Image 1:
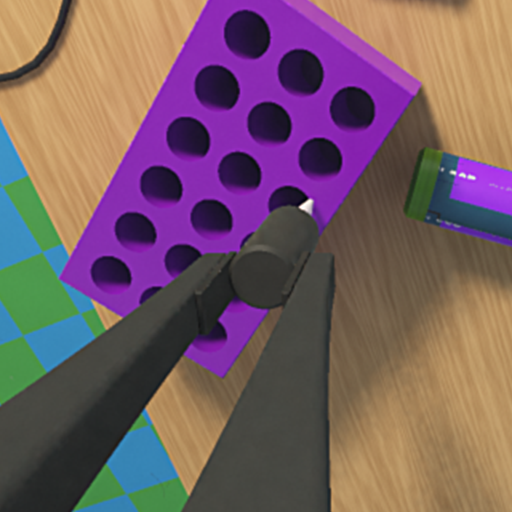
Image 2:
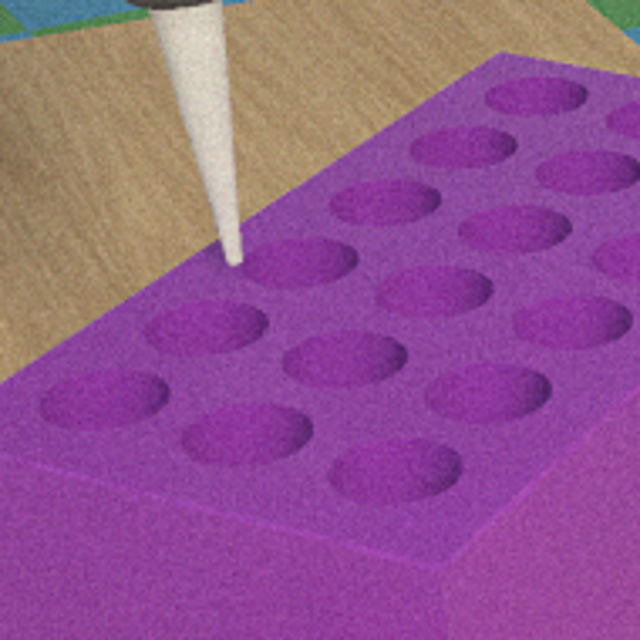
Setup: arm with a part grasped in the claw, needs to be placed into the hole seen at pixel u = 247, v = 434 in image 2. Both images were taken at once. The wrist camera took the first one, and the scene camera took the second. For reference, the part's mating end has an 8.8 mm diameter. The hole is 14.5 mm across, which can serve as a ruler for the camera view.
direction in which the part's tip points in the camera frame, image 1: [0.00, -0.35, 0.94]
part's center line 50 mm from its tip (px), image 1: [280, 249]
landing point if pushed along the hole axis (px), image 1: [312, 200]
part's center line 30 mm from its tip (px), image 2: [189, 27]
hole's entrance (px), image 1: [300, 73]
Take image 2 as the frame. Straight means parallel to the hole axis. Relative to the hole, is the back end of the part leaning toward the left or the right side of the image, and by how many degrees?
Toward the left side, 2 degrees
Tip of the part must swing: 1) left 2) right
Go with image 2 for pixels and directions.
1
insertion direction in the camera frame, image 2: [-0.01, 0.83, 0.56]
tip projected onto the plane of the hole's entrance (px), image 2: [236, 275]
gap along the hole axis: 2 mm
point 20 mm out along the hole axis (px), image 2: [223, 270]
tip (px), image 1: [310, 202]
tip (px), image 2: [234, 260]
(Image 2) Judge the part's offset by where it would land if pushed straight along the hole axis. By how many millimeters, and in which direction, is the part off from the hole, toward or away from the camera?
40 mm away from the camera
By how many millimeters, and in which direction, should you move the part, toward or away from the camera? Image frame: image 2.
40 mm toward the camera
